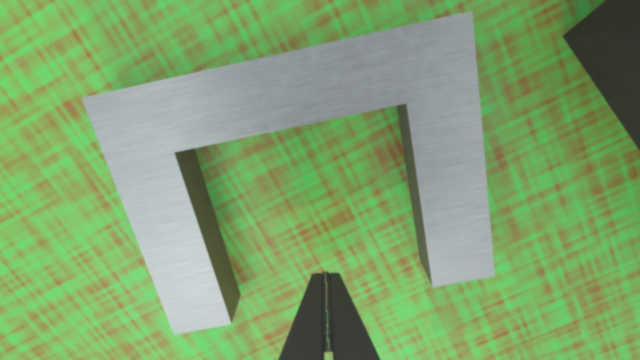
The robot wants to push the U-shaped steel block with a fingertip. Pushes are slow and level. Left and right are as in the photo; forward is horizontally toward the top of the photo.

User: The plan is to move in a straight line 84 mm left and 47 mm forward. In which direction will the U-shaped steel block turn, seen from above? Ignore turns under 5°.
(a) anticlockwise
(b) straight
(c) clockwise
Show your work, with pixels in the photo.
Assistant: The push goes from (325, 279) to (88, 164).
In the photo, it goes mostly left.
The center of mass is at (298, 158).
The push's line passes below the center of mass.
Pushing left, below the center of mass, turns it clockwise.
Answer: c

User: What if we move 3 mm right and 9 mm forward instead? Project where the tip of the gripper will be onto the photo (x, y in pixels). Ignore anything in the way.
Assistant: (332, 259)

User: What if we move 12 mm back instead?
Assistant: (325, 305)

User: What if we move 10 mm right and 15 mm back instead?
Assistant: (350, 312)
